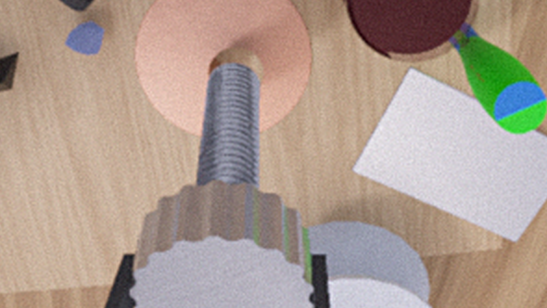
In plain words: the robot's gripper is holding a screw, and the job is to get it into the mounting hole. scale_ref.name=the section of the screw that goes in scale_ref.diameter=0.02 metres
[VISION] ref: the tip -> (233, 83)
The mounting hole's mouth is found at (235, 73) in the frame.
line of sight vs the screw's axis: 33°
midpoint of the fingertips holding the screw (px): (224, 267)
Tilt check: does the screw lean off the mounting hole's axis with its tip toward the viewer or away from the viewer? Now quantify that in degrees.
13° toward
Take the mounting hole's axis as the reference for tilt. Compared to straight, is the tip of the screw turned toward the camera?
Yes
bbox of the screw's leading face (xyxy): [209, 63, 258, 103]
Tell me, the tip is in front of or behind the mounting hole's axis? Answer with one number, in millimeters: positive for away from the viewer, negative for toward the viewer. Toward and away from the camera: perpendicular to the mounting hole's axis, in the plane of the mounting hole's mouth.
0
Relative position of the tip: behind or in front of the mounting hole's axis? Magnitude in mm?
0 mm
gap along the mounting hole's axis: 11 mm
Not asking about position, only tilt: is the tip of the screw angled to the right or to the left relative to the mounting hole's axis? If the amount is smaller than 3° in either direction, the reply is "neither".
left
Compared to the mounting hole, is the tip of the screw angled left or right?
Left.
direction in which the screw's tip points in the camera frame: [-0.04, -0.72, 0.70]
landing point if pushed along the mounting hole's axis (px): (235, 74)
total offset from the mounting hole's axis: 0 mm
